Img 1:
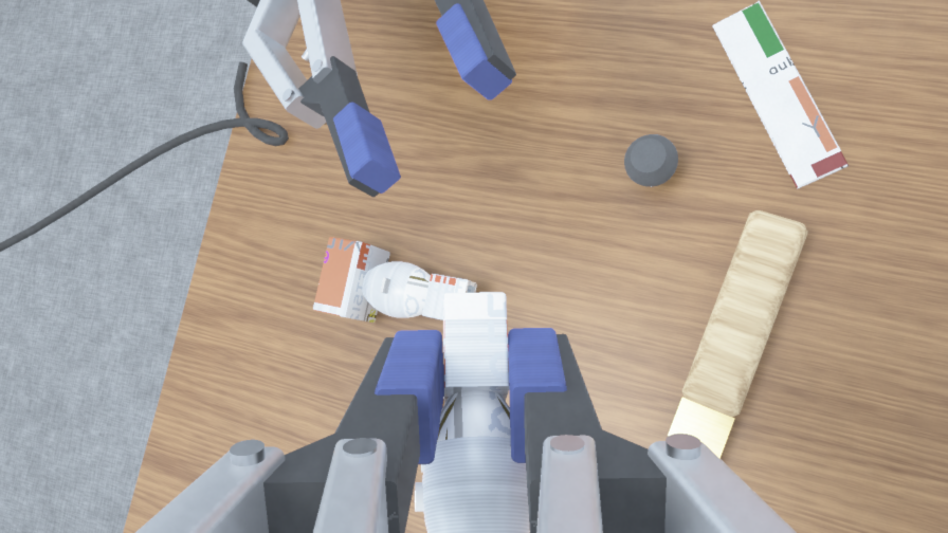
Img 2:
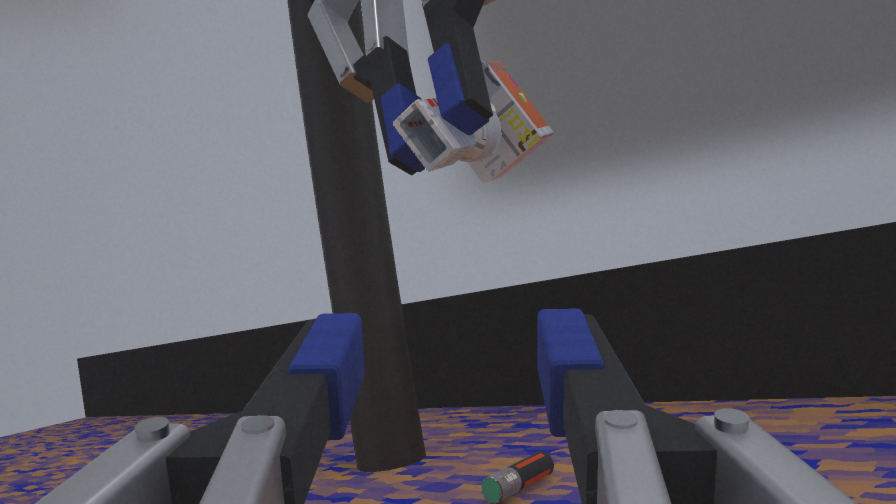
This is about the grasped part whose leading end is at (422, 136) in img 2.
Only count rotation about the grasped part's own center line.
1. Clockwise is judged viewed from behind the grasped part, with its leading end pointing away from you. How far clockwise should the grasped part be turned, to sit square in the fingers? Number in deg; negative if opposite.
-5
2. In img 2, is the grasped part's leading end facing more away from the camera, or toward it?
toward
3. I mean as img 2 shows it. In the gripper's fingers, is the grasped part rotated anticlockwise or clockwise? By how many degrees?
anticlockwise, 5 deg
